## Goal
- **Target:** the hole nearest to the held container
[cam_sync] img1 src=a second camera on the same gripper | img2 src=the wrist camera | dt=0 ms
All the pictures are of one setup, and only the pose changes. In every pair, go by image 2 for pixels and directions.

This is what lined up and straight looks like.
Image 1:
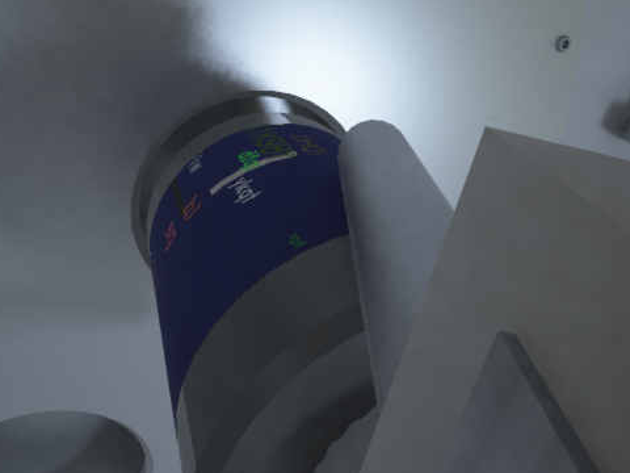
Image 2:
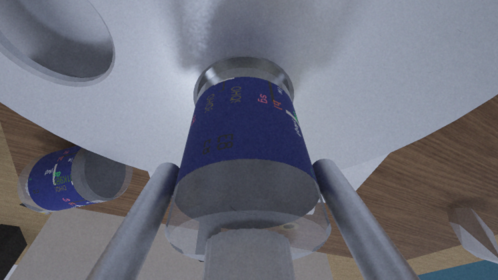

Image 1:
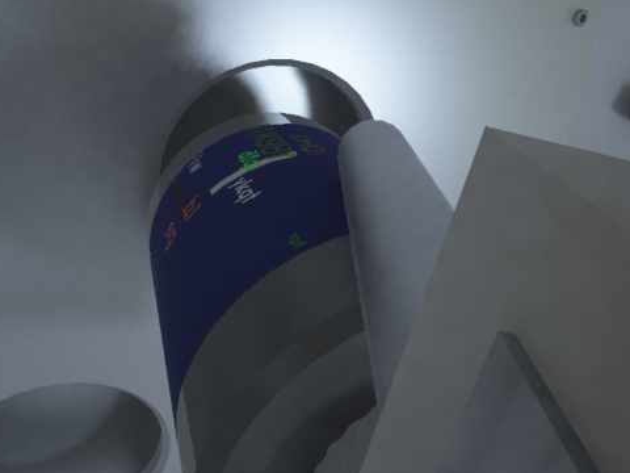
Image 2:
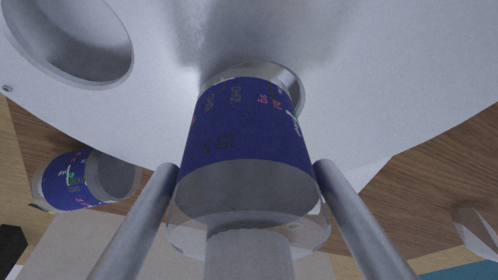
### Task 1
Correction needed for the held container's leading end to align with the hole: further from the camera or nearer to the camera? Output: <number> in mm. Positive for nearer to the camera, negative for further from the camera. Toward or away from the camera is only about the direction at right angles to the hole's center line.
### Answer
-4
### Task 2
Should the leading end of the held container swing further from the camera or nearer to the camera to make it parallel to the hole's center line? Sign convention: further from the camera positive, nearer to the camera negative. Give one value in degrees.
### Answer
0.0
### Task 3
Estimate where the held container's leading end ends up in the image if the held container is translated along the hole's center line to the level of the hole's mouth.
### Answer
[243, 100]
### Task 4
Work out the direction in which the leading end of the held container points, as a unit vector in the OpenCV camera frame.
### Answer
[0.00, -0.66, 0.76]

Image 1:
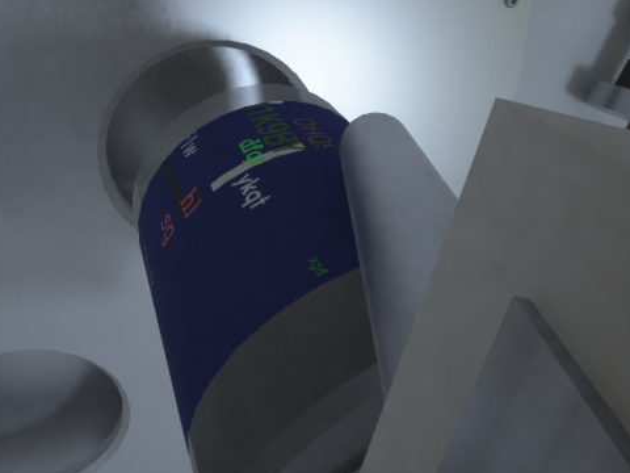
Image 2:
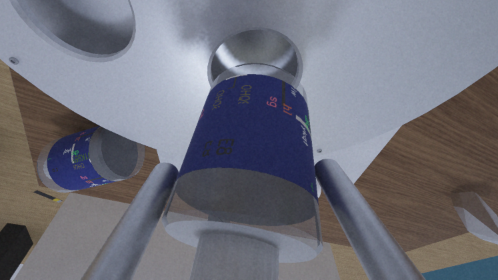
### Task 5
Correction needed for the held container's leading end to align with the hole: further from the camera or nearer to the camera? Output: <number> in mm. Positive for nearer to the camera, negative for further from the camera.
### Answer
4
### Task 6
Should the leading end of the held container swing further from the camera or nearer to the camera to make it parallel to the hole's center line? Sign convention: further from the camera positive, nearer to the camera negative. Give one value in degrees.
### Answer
4.8
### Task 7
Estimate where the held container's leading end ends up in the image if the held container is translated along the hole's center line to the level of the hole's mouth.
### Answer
[254, 80]
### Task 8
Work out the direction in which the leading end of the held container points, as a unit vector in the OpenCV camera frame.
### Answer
[0.15, -0.72, 0.67]

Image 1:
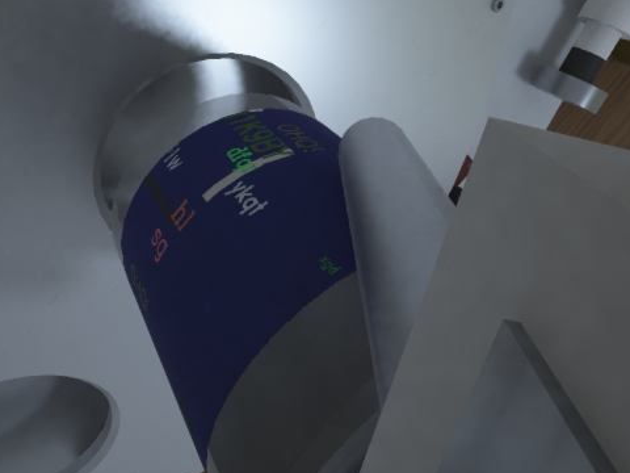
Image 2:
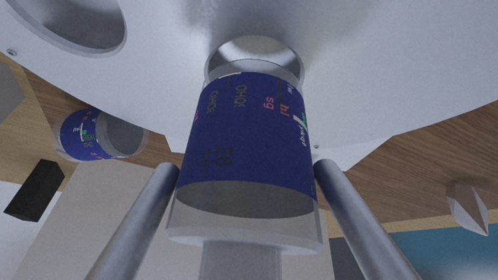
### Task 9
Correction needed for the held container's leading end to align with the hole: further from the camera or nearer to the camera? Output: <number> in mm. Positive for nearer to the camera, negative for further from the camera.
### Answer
-3
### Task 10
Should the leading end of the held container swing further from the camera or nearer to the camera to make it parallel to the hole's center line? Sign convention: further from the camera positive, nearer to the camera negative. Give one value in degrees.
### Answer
0.6
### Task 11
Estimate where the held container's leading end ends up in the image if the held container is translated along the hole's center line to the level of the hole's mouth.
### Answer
[252, 76]
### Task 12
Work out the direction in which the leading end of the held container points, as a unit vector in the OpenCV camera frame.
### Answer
[0.08, -0.80, 0.60]

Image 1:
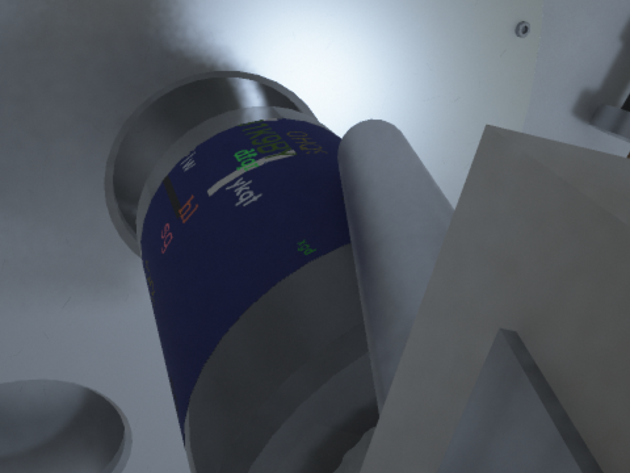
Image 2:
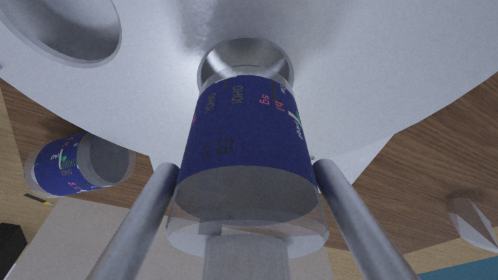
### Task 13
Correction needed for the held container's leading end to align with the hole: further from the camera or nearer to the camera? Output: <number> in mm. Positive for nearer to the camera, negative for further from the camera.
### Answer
3
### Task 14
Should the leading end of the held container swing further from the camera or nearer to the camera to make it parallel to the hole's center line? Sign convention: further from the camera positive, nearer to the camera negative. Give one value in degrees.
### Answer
3.6
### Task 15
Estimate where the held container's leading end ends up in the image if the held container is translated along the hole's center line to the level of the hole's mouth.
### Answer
[245, 87]
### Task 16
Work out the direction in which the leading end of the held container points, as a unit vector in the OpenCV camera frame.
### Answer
[0.02, -0.70, 0.71]

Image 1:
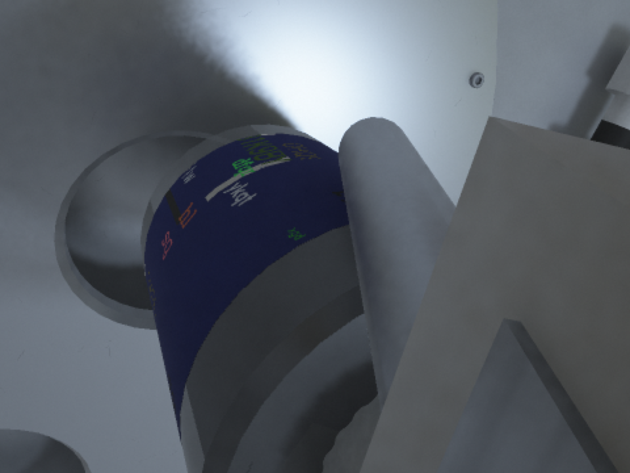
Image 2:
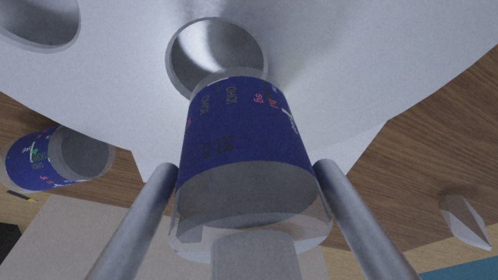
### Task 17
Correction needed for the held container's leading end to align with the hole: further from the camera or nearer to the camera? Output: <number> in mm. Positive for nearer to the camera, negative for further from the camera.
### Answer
13
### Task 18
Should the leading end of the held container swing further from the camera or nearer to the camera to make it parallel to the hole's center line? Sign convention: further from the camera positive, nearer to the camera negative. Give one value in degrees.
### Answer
0.8
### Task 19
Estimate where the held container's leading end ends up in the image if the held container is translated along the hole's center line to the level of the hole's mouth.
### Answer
[237, 90]
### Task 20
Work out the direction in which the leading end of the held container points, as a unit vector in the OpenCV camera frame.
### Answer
[-0.08, -0.67, 0.74]
